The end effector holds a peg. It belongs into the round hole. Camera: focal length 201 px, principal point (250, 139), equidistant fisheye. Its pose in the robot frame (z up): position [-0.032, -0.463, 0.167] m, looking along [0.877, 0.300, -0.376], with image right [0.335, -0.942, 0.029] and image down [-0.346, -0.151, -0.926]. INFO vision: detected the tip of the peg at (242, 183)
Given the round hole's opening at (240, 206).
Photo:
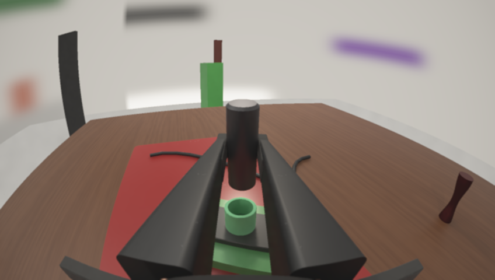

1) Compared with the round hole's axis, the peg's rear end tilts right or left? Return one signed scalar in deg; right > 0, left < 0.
-0.3

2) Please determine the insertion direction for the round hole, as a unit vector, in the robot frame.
[0.00, 0.00, -1.00]

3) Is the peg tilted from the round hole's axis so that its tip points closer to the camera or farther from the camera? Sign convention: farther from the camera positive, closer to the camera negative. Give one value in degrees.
5.9

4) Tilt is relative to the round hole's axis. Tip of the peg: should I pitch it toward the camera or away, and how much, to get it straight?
Toward, 5.9°

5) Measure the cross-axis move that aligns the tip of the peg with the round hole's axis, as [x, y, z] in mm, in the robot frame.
[-0.4, 1.1, 0.0]

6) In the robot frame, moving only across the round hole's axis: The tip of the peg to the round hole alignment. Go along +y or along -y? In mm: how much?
+y, 1.1 mm

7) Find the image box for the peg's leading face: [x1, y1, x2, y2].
[230, 176, 253, 191]

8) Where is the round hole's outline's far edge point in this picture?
(240, 198)

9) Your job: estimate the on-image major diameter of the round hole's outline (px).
26 px

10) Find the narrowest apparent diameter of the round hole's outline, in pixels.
17 px

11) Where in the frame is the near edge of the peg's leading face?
(242, 191)

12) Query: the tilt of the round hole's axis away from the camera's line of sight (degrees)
48.7°

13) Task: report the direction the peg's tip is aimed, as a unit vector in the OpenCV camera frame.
[-0.03, 0.88, 0.47]

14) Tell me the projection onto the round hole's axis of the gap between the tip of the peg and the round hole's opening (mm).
26.5 mm

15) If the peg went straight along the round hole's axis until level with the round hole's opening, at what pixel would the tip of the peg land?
(241, 206)
